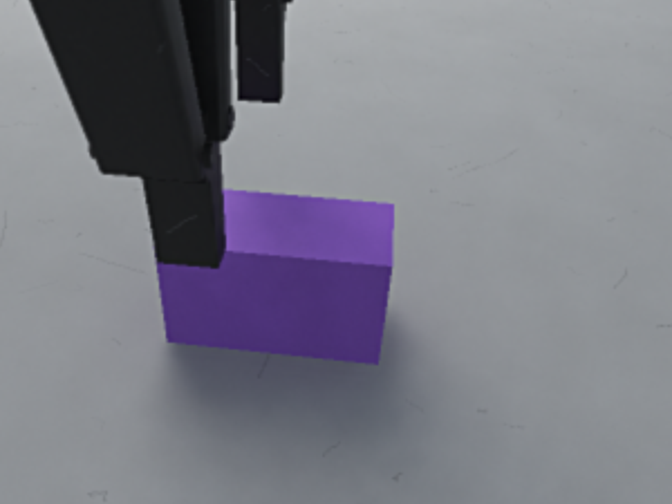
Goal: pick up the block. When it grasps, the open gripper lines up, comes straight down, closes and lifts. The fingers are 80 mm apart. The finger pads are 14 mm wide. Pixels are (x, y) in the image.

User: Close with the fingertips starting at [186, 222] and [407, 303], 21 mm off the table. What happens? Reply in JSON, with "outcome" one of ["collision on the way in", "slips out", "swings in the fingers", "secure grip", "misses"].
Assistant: {"outcome": "secure grip"}
